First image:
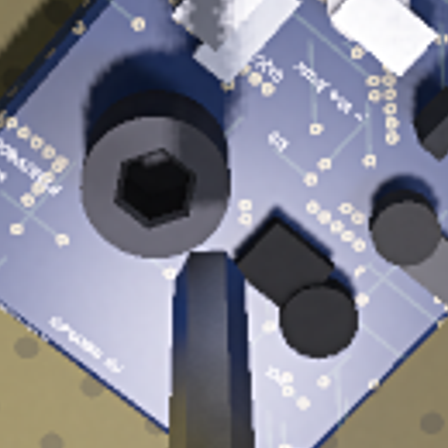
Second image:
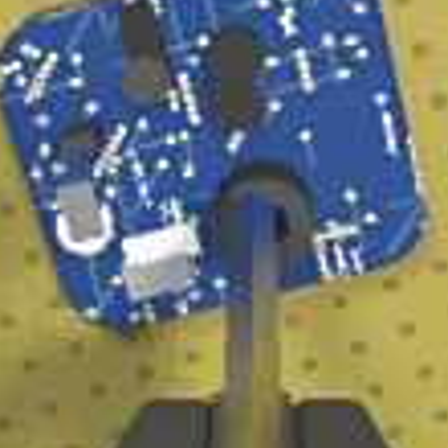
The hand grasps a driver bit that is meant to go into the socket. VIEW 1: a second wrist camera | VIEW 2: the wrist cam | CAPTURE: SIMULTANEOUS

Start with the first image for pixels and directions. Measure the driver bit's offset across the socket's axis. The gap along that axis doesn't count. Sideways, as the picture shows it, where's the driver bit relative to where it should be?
Too far right
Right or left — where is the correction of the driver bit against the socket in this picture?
Left
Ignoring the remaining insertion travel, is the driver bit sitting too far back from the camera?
Yes.
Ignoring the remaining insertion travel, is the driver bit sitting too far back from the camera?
Yes.
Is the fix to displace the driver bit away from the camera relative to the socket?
No
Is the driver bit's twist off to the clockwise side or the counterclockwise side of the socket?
clockwise
